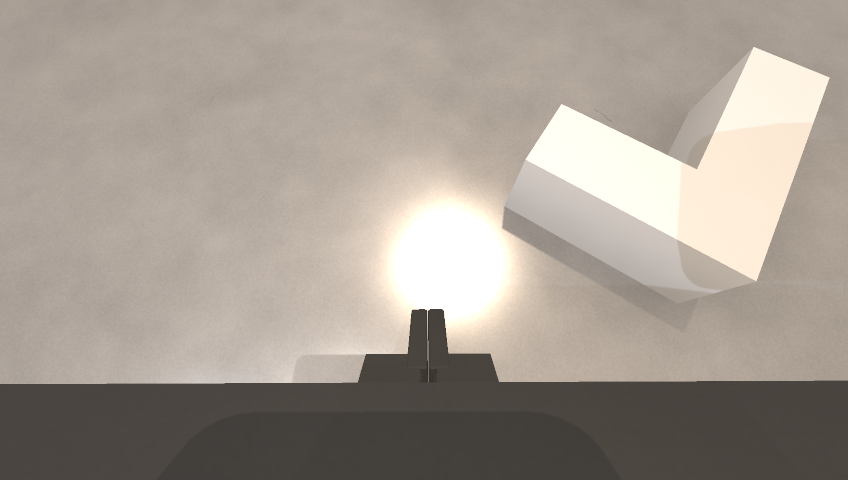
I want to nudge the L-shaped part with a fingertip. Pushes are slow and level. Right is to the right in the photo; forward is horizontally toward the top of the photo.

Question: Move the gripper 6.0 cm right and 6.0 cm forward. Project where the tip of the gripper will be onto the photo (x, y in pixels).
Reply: (591, 162)

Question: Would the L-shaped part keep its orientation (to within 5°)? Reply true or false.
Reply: false
